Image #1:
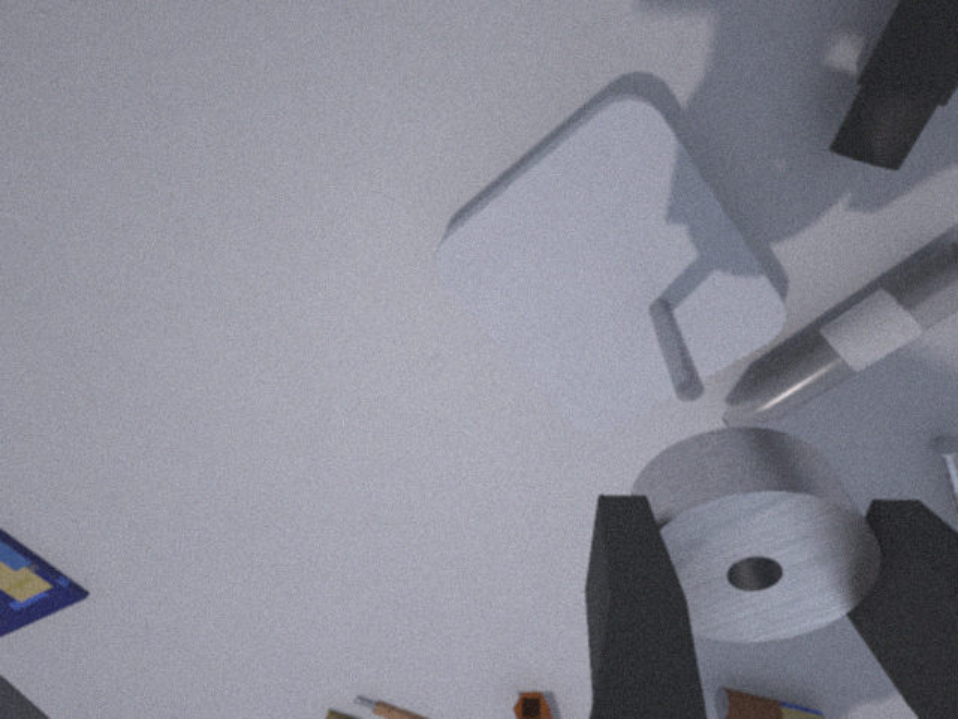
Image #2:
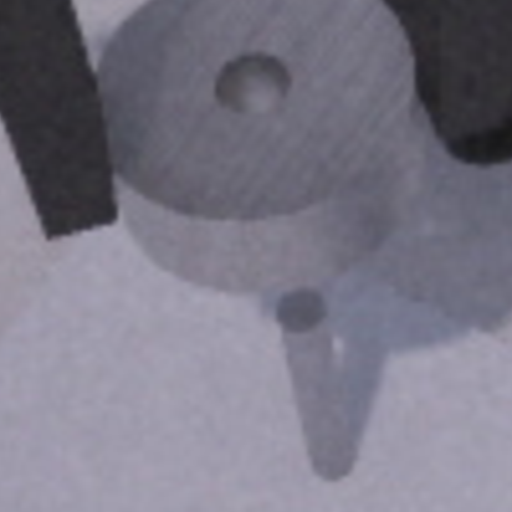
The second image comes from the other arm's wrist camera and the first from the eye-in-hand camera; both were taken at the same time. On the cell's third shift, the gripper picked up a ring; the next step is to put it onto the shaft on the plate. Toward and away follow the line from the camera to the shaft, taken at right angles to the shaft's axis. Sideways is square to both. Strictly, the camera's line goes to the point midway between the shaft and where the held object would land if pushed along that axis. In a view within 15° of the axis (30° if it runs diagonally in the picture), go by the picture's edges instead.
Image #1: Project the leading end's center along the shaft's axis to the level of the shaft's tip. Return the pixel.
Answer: (688, 393)
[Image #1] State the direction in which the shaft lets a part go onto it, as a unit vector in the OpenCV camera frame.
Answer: [0.11, -0.52, 0.85]
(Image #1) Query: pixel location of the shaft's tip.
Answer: (689, 390)
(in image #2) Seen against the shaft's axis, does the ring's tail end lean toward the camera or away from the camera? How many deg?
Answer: Away, 0.1°
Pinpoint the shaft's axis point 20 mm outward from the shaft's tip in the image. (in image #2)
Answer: (282, 225)
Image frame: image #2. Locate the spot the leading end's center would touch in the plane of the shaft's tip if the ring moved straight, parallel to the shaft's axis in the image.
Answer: (302, 316)
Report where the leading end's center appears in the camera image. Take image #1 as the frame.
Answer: (728, 504)
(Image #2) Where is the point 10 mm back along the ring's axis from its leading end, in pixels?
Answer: (258, 109)
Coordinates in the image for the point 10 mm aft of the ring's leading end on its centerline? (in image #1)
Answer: (745, 549)
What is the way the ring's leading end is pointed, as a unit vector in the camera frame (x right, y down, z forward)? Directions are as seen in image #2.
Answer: [0.03, 0.65, 0.76]
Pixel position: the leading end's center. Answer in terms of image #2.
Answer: (269, 161)
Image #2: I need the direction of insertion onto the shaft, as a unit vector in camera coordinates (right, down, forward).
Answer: [0.03, 0.65, 0.76]
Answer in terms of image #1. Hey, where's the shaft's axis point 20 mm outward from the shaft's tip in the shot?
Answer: (710, 447)
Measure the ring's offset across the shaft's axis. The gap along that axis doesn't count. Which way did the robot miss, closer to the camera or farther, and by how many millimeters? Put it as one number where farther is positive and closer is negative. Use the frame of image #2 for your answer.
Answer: -0.8 mm
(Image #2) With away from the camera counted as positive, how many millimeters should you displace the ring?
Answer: 0.8 mm
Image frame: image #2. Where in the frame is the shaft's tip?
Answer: (300, 311)
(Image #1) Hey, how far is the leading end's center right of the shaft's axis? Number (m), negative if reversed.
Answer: -0.0004
